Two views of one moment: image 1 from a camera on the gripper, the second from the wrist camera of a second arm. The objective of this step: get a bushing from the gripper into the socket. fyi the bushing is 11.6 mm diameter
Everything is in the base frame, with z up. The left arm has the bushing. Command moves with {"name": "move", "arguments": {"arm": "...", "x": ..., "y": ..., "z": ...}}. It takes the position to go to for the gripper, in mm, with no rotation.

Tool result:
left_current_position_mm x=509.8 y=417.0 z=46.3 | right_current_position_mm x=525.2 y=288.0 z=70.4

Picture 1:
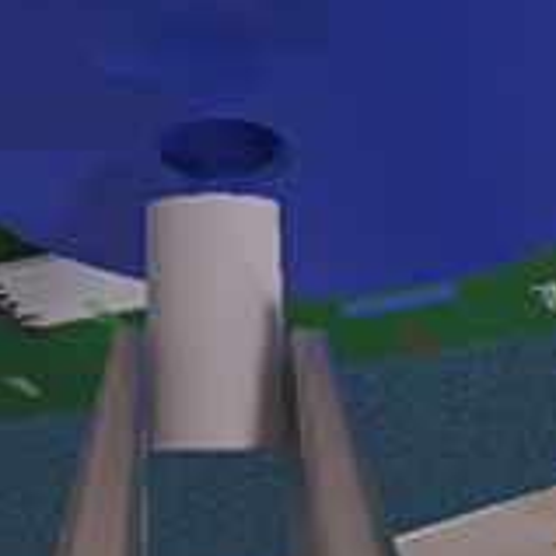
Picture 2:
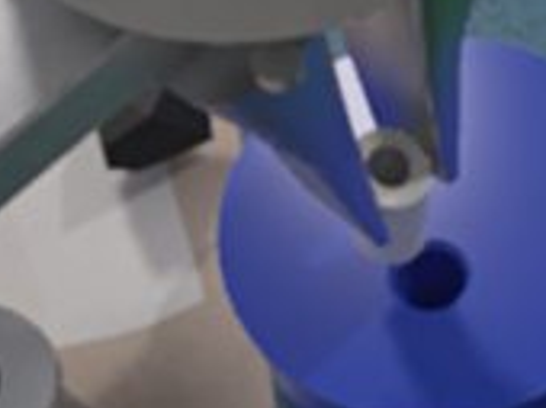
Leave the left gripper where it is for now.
{"name": "move", "arguments": {"arm": "left", "x": 509.8, "y": 417.0, "z": 46.3}}
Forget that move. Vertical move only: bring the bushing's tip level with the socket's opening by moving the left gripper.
{"name": "move", "arguments": {"arm": "left", "x": 509.8, "y": 417.0, "z": 38.2}}
